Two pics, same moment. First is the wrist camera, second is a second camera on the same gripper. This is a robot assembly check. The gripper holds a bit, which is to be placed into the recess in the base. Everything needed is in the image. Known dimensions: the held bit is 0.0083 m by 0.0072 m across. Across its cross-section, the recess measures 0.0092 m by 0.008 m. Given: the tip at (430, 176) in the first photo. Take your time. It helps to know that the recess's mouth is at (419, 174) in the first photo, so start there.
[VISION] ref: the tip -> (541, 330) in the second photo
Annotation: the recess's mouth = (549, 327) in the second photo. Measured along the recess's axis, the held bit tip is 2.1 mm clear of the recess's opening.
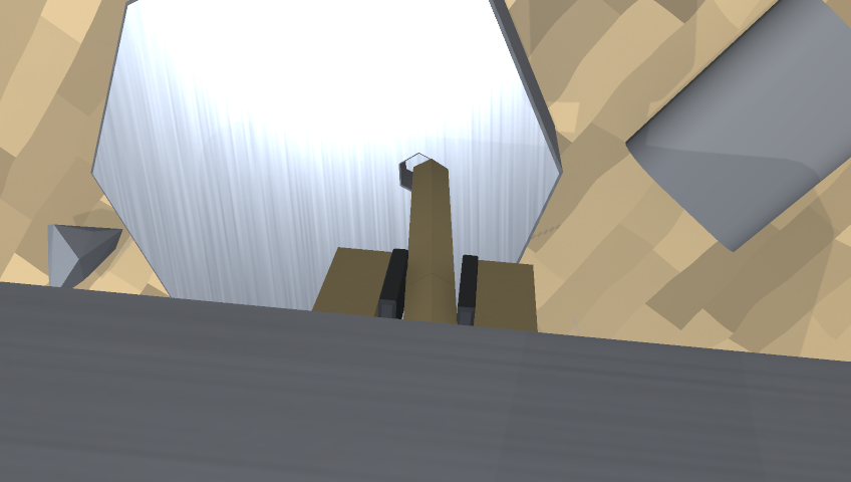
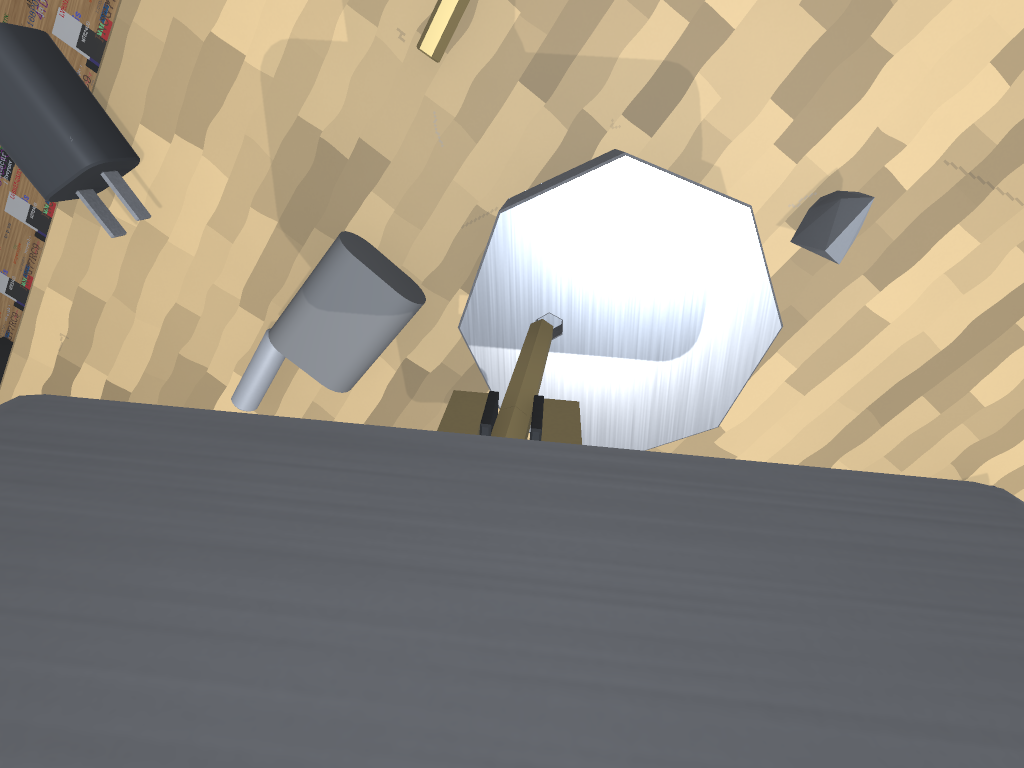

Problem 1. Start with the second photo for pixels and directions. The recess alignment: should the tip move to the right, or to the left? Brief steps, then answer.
Tip at (541, 330), recess at (549, 327)
Gap along the axis ≈ 2.1 mm
Pushed straight in, it lands at (541, 328)
Its miss has a component of 7.3 px to the left
Scale that way ≈ 3.12 px/mm
Offset = 7.3 / 3.12 = 2.3 mm
=> Right
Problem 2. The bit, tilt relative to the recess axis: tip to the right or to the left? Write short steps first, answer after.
Tip at (541, 330)
50 mm back along its center line: (517, 409)
If it were straight, that would be at (534, 401)
The difference has a component of 16.3 px to the left
At about 4.25 px/mm, that's 16.3 / 4.25 = 3.8 mm
Its rear end leans asin(3.8 / 50) = 4° that way, so its tip points to the right
=> Right
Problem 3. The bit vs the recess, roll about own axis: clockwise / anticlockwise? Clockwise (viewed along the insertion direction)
Clockwise
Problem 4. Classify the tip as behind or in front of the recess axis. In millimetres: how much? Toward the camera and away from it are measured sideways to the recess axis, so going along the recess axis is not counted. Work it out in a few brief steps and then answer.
The second photo: tip at (541, 330), recess at (549, 327)
The first photo: tip at (430, 176), recess at (419, 174)
Let g be the gap along the axis, d the offset away from the second photo's camera, and s the offset to the right in the second photo
s ≈ -2.3 mm
In the second photo it looks 1.1 mm out along the axis: 0.33 g + 0.94 d + 0.02 s = 1.1
In the first photo it looks -0.1 mm out along the axis: 0.37 g - 0.91 d + 0.18 s = -0.1
Solving: g = 2.1 mm, d = 0.5 mm
=> 0.5 mm behind
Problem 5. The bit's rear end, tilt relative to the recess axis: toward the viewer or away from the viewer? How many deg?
3 deg away
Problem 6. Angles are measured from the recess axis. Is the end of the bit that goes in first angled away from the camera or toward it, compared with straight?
toward
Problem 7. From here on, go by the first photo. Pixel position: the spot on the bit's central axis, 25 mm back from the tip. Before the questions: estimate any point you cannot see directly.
(429, 221)
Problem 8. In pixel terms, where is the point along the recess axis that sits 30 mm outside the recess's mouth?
(404, 235)
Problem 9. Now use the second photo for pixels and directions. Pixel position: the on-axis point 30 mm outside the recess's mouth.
(547, 363)
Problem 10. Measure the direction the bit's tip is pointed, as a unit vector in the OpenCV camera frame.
[0.16, -0.46, 0.87]
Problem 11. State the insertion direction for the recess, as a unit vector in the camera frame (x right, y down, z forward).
[0.08, -0.42, 0.90]
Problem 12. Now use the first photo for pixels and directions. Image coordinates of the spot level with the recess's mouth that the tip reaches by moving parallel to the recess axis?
(430, 173)
